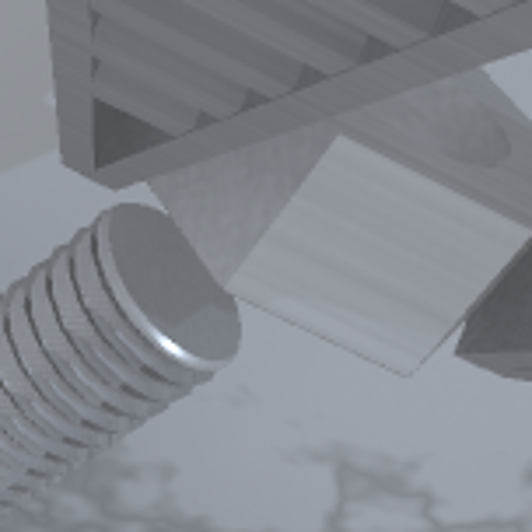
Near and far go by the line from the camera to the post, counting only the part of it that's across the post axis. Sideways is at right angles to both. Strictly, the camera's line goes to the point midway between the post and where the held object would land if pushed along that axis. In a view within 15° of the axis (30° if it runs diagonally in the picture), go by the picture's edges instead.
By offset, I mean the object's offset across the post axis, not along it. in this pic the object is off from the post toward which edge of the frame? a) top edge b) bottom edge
b
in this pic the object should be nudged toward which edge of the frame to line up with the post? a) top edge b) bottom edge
a
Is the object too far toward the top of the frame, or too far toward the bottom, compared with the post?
Too far toward the bottom
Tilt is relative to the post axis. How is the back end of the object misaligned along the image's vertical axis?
Tilted up
